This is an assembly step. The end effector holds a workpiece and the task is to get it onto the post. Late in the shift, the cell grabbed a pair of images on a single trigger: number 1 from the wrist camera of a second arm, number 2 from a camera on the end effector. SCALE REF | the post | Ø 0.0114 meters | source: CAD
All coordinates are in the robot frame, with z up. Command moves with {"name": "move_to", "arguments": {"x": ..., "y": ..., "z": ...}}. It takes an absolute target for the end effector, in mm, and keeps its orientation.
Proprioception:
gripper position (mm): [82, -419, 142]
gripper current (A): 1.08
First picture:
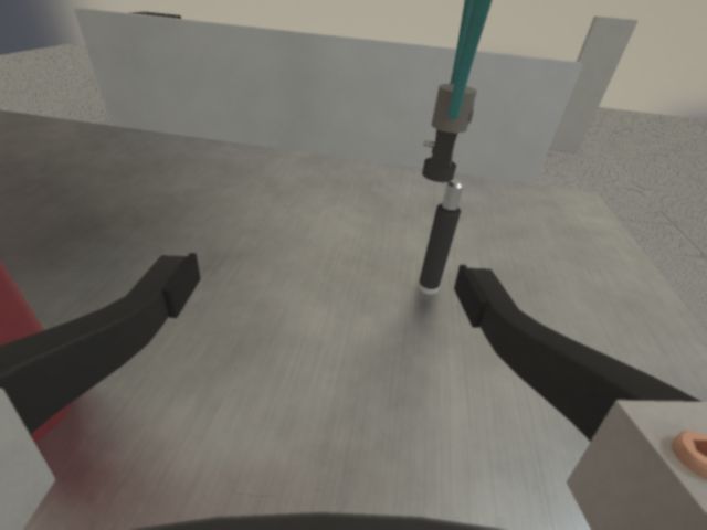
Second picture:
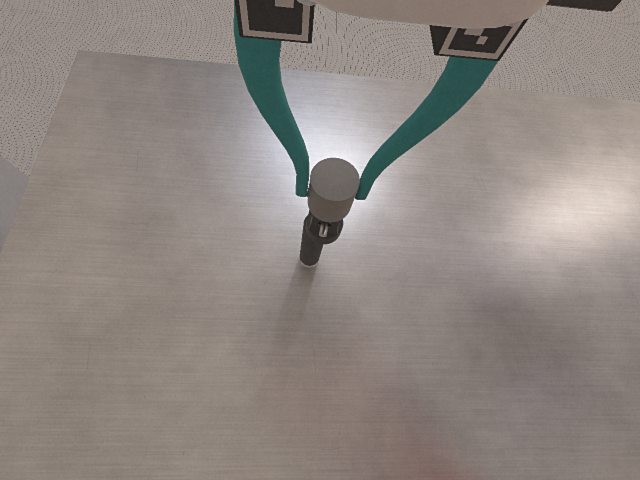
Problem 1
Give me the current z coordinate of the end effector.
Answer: 142

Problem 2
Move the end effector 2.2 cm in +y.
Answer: {"name": "move_to", "arguments": {"x": 82, "y": -397, "z": 142}}

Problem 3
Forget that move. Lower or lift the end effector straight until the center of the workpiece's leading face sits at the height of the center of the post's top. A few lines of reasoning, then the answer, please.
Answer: Now at [82, -419, 142]
Move by [0, 0, -3]
x: 82 + 0 = 82
y: -419 + 0 = -419
z: 142 - 3 = 139
Final answer: {"name": "move_to", "arguments": {"x": 82, "y": -419, "z": 139}}

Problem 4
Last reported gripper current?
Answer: 1.08 A
